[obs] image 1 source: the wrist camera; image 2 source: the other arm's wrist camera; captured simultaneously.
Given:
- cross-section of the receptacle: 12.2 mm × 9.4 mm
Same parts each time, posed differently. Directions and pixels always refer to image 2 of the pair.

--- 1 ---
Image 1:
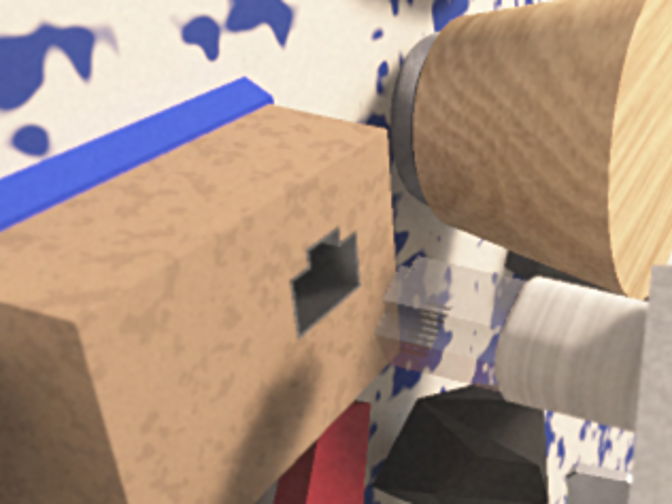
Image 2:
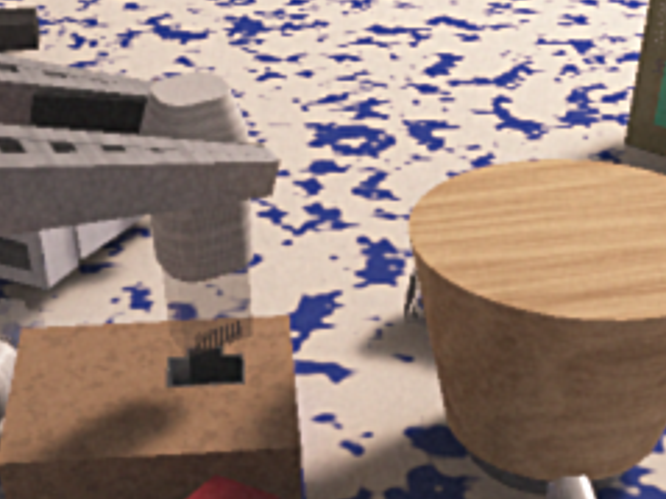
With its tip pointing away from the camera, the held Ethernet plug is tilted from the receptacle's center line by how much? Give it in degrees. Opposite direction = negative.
0

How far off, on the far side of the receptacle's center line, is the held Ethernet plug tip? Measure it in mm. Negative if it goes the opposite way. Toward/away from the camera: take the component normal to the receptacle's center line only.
-2.2
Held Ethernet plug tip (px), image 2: [211, 336]

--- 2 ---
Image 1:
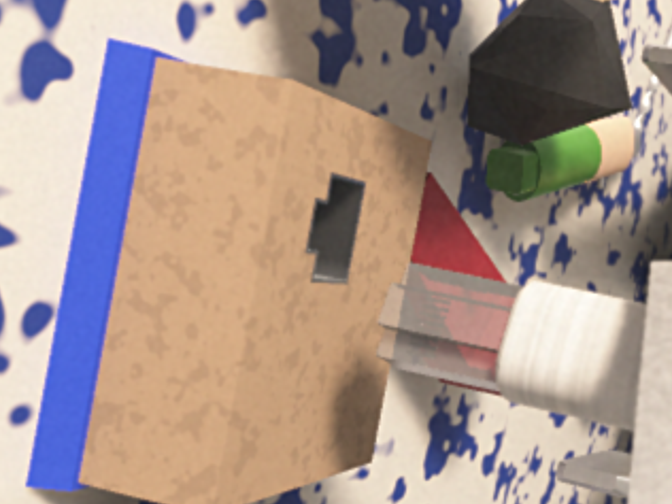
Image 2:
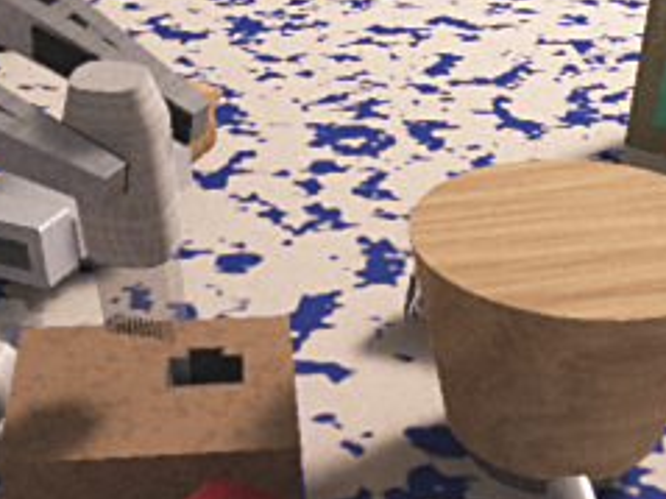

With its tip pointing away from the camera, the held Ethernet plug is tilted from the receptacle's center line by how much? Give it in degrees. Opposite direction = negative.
0
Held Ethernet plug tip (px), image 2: [147, 325]

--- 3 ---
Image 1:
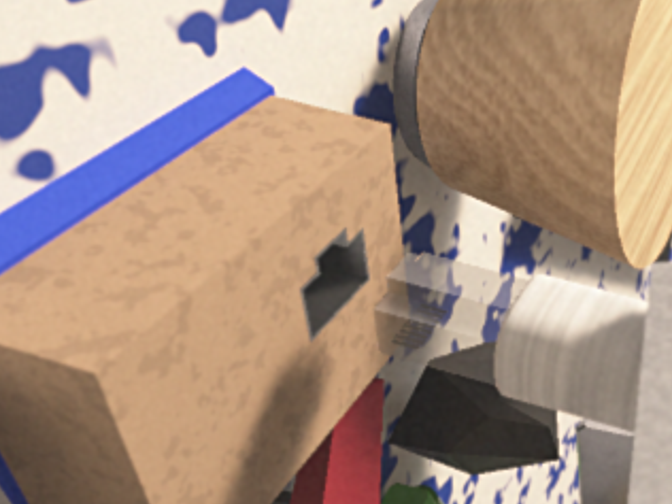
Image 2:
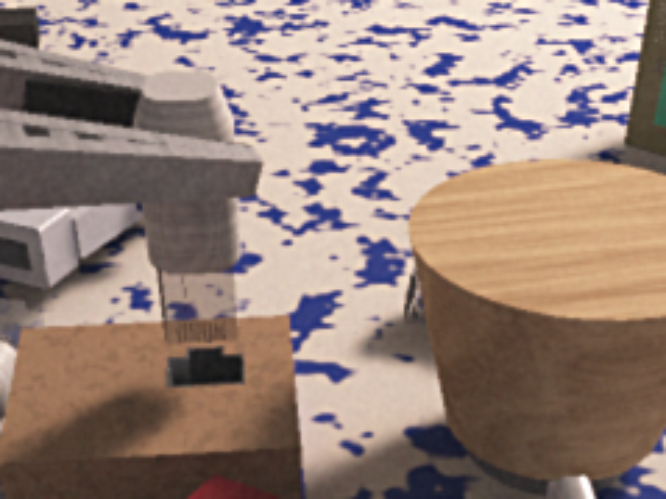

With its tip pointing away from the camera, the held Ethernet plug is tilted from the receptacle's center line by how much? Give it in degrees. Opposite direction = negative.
0

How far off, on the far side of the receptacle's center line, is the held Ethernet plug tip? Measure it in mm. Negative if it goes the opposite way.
0.1
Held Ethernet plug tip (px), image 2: [202, 330]
